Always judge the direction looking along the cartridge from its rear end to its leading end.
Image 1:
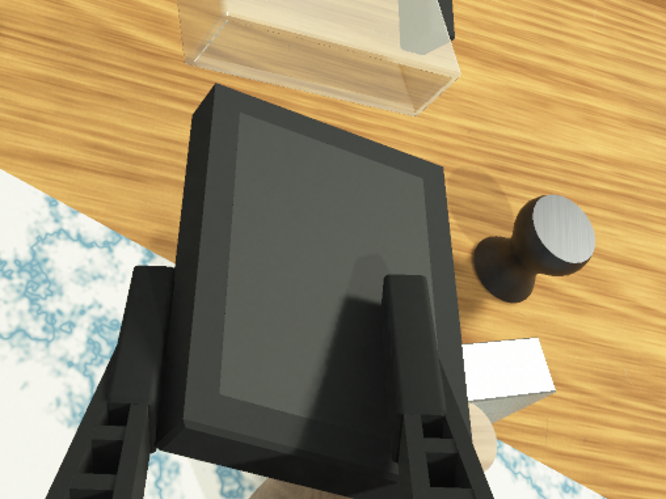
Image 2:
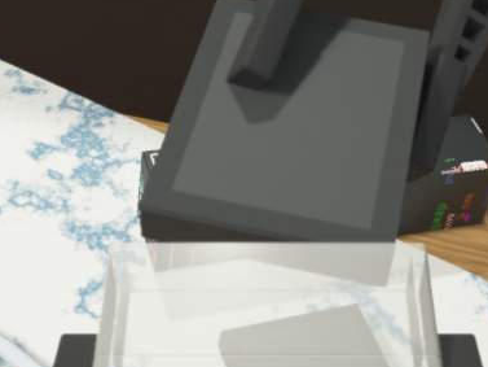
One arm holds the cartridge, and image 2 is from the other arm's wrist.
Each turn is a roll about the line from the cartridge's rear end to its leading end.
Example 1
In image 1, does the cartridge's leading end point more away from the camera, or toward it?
away
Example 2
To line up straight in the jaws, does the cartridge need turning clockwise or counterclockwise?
counterclockwise
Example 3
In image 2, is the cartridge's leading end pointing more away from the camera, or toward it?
toward
